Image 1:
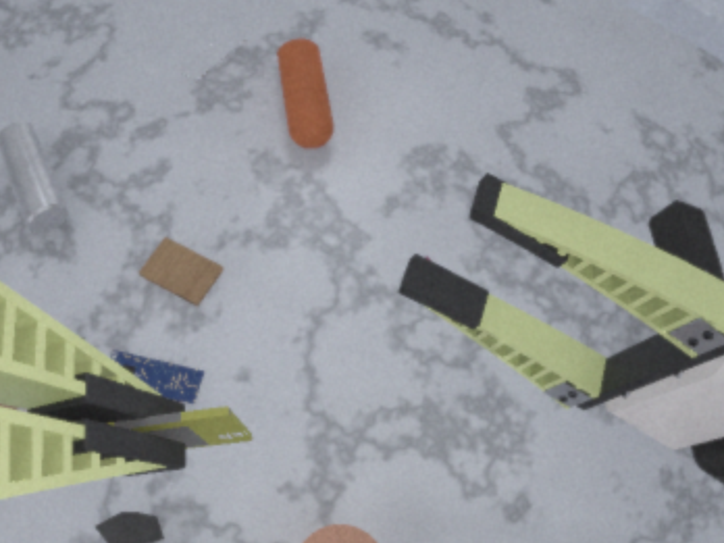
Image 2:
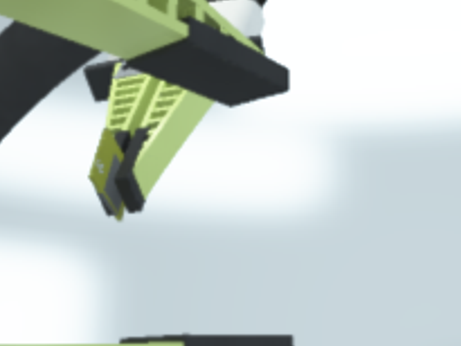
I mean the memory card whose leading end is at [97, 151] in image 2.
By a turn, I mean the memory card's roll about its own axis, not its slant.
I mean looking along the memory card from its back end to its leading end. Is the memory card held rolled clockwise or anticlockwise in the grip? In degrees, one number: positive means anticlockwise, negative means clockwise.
4
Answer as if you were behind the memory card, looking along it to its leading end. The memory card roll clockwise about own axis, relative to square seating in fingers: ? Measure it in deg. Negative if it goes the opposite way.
-4
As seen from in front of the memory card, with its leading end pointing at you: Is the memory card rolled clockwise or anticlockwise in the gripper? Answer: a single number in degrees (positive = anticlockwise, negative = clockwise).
-4
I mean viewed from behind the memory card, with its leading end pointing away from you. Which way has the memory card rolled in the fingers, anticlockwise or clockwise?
Anticlockwise
